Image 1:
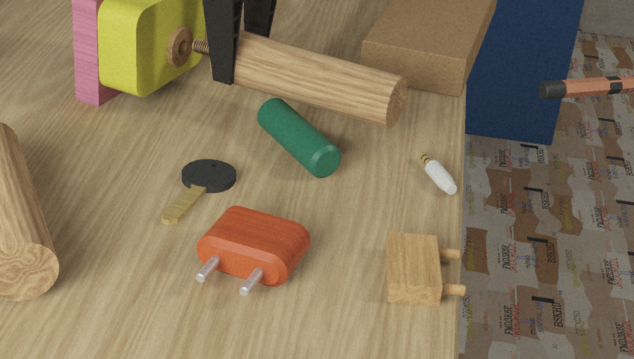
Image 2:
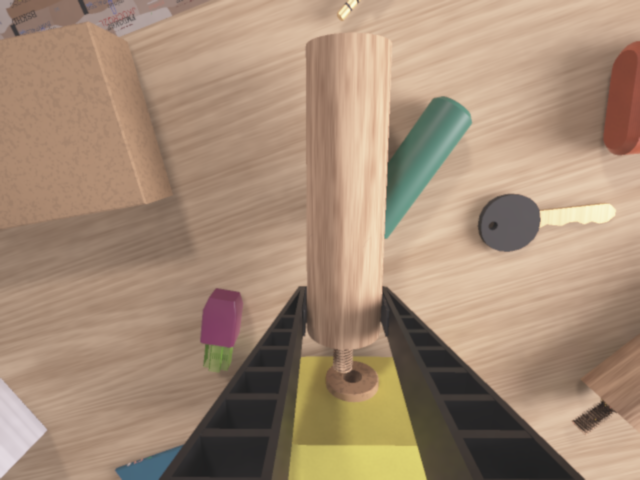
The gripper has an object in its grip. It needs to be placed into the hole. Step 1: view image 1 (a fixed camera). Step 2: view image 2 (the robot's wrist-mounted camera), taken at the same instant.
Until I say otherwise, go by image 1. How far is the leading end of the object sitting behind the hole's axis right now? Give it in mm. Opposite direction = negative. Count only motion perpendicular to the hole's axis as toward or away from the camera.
+2.9
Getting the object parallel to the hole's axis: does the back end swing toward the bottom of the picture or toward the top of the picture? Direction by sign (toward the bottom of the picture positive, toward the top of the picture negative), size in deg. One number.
0
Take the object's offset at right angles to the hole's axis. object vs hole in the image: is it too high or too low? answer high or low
high
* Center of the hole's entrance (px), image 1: (182, 47)
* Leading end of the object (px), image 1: (195, 44)
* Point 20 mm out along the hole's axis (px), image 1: (214, 56)
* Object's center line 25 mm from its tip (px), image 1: (236, 56)
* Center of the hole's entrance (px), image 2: (352, 376)
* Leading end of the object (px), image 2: (342, 367)
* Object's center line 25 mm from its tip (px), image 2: (343, 311)
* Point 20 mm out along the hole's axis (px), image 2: (353, 333)
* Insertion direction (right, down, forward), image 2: [0.00, 0.96, 0.27]
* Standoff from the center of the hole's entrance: 5.5 mm
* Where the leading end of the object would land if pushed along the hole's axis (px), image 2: (342, 378)
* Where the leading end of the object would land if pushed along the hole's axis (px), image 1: (186, 42)
